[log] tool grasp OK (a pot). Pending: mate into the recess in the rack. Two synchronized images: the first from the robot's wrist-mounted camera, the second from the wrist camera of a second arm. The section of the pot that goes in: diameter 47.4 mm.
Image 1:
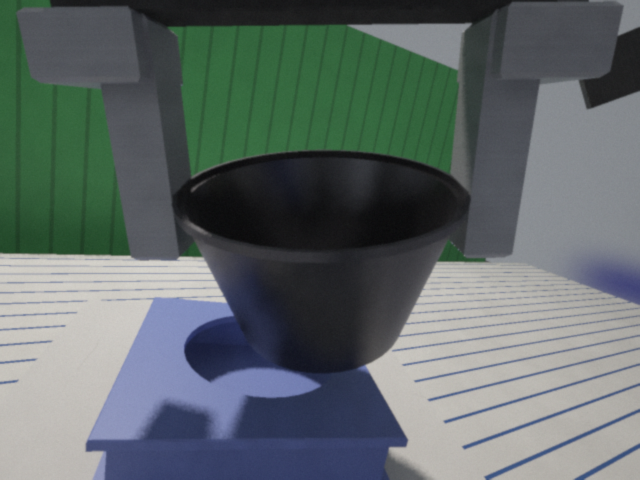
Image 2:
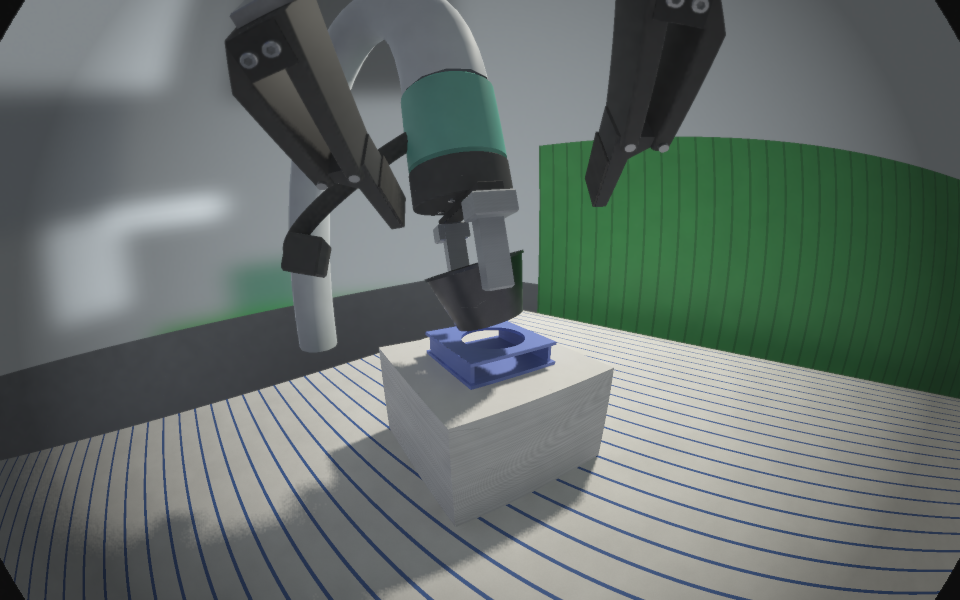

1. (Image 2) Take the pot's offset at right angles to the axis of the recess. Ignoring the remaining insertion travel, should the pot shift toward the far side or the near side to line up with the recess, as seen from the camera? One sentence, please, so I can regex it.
It should shift toward the far side.
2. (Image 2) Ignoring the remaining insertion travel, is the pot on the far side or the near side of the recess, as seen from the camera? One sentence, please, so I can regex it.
It is on the near side.
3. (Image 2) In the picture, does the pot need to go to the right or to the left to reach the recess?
It needs to go to the right.
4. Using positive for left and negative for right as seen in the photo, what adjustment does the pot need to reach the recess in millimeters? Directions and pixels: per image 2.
-2.0 mm
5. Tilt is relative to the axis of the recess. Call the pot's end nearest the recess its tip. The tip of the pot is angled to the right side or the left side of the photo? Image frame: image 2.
It is angled to the right side.
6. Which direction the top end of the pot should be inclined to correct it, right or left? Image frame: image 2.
It should be inclined to the right.
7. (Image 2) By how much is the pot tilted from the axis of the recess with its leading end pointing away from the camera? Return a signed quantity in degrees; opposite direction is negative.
-5.6
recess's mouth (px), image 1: [262, 348]
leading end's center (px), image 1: [321, 313]
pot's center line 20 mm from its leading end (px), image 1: [321, 255]
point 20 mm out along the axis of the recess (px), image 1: [272, 292]
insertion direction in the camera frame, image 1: [-0.18, 0.96, 0.23]
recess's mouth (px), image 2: [493, 337]
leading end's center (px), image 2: [490, 319]
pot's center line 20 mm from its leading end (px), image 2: [482, 292]
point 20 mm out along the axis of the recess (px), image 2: [493, 312]
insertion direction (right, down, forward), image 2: [0.01, 0.97, 0.23]
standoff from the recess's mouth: 19.6 mm
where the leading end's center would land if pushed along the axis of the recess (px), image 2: [490, 345]
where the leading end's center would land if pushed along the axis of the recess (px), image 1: [310, 370]
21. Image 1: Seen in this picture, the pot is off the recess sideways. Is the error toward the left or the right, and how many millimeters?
Toward the right, 16.3 mm
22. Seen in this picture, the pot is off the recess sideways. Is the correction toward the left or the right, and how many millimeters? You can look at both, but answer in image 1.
Toward the left, 16.3 mm
